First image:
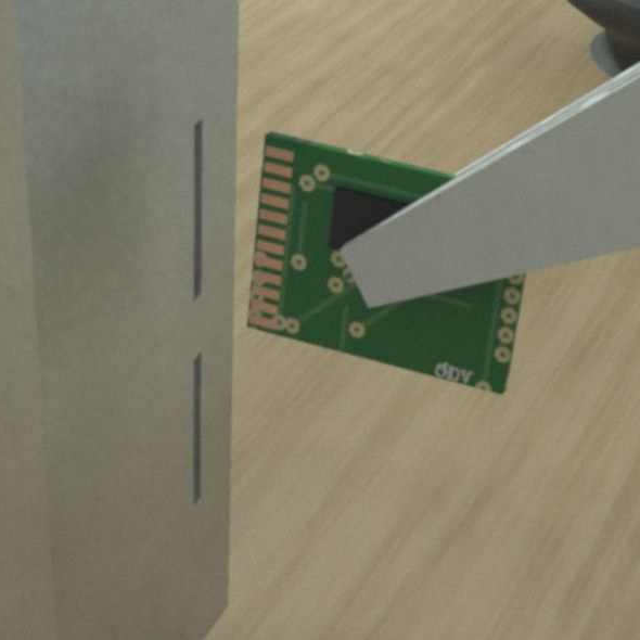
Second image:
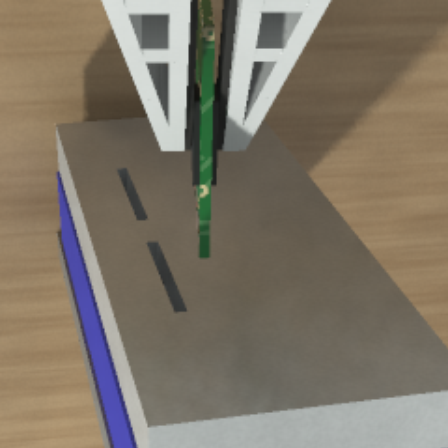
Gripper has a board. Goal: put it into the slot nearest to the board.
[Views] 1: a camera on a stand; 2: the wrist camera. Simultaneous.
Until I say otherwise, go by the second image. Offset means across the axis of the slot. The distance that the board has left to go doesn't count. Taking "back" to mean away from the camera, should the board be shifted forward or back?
back
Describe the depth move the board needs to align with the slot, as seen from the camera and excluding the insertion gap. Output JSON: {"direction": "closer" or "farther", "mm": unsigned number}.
{"direction": "farther", "mm": 2.0}
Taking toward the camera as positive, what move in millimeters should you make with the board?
-2.0 mm
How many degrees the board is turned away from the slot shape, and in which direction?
11° clockwise
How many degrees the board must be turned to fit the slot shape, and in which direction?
11° counterclockwise
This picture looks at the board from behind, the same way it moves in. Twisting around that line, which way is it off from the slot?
Clockwise.
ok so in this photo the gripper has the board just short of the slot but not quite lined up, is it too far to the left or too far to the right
too far to the right
